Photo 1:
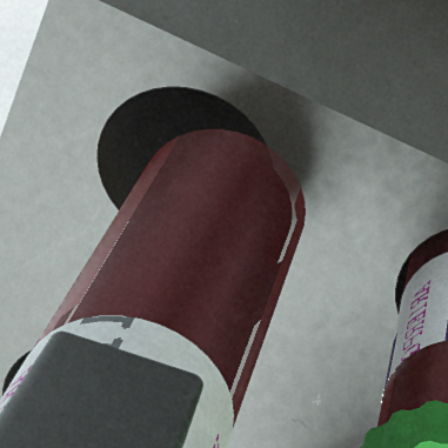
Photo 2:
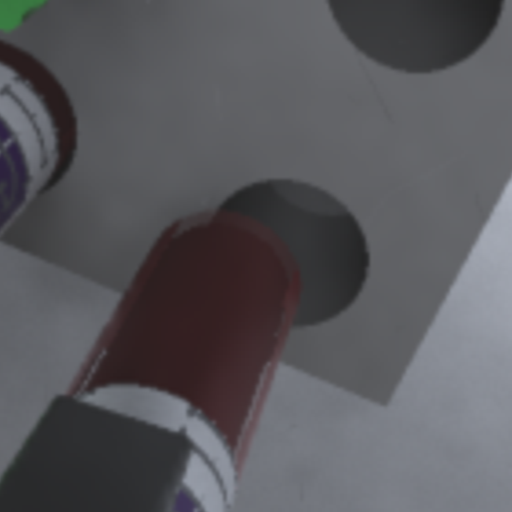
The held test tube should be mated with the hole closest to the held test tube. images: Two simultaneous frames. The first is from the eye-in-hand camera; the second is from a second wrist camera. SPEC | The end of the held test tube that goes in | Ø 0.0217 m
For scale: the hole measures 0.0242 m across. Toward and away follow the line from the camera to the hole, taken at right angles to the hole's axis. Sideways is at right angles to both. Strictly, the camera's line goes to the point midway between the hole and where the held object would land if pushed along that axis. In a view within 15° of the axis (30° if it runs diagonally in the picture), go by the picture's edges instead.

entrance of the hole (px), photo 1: [185, 168]
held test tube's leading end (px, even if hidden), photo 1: [224, 201]
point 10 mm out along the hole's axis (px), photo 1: [168, 199]
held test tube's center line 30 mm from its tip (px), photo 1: [171, 314]
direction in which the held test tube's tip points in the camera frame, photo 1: [-0.02, -0.49, 0.87]
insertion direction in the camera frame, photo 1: [-0.02, -0.49, 0.87]
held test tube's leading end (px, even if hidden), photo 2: [225, 278]
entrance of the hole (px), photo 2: [287, 255]
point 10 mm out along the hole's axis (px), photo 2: [276, 284]
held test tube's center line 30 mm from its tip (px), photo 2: [177, 384]
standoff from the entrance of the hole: 9.2 mm
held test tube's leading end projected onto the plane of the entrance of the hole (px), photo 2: [238, 251]
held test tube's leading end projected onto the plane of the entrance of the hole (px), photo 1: [238, 173]
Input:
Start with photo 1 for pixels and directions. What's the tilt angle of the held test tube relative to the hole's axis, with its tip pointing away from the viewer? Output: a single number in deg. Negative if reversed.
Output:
0.0
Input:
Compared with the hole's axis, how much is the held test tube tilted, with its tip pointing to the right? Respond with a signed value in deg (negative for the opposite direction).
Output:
0.0
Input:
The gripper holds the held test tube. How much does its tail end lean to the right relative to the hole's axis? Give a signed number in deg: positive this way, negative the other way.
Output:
0.0
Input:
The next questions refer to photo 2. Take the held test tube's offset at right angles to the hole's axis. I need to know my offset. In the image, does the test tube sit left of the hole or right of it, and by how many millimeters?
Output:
Left of it, 6.8 mm
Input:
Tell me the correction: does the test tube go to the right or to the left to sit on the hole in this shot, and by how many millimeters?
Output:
To the right, 6.8 millimeters
